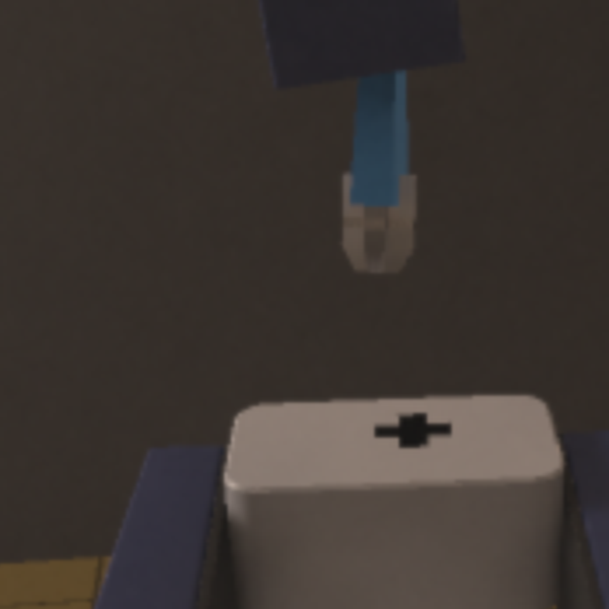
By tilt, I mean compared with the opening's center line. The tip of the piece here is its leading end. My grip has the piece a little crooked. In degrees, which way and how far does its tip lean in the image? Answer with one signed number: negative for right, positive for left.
4°
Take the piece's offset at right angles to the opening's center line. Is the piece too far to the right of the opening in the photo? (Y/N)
N
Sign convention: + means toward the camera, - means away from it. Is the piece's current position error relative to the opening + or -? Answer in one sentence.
The error is +.
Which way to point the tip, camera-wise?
Away from the camera.
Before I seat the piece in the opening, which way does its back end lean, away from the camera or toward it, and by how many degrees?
Away from the camera, by 16 degrees.
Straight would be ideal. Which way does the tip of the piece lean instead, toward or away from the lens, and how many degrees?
Toward the lens, 16°
